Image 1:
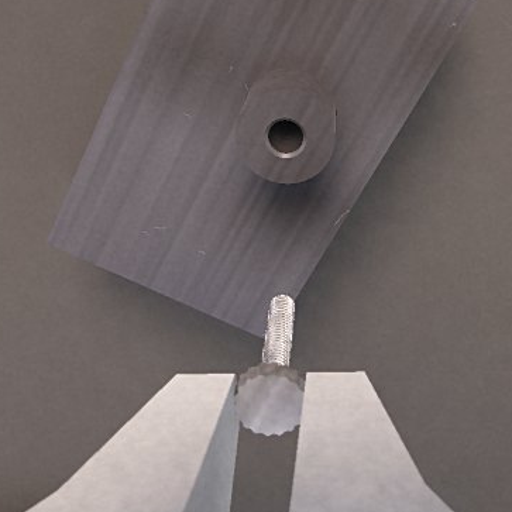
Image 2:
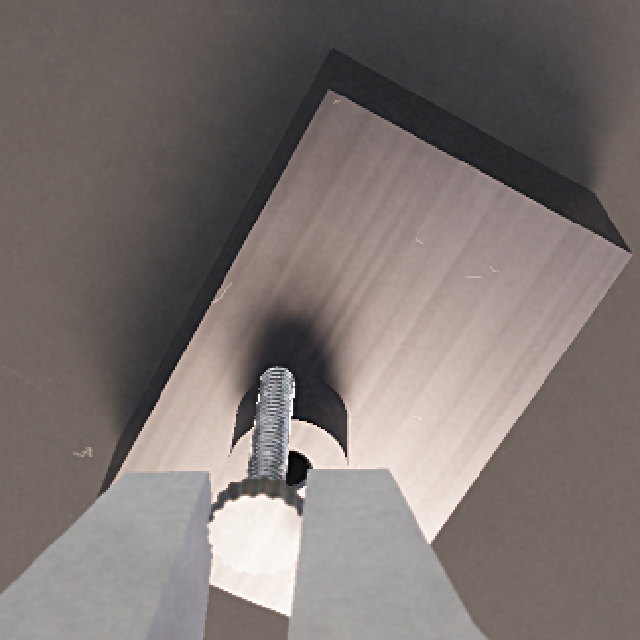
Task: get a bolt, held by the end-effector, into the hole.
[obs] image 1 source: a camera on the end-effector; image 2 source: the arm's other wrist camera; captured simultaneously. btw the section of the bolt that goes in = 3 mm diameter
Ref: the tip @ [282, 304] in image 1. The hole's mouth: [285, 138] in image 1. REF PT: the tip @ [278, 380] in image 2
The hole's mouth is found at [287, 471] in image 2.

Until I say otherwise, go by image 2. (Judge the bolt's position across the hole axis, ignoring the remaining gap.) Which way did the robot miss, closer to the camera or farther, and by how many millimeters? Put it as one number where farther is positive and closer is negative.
-16.7 mm
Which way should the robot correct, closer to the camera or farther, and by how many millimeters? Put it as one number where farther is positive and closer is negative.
+16.7 mm
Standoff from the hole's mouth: 1.14 cm
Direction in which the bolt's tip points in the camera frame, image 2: [-0.02, -0.47, 0.88]
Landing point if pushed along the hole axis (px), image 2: [285, 322]
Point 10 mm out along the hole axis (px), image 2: [282, 531]
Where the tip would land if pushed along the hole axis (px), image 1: [288, 258]
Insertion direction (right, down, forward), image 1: [-0.02, -0.47, 0.88]
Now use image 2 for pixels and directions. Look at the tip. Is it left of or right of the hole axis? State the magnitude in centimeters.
0.17 cm left
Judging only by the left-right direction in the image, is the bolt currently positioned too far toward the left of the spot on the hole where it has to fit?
Yes
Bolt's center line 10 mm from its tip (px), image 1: [277, 349]
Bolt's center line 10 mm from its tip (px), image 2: [269, 450]
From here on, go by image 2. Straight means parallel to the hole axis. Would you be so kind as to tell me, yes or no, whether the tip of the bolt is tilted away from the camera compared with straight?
No
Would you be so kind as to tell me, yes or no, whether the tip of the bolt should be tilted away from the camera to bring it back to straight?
Yes
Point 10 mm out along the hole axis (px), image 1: [279, 169]
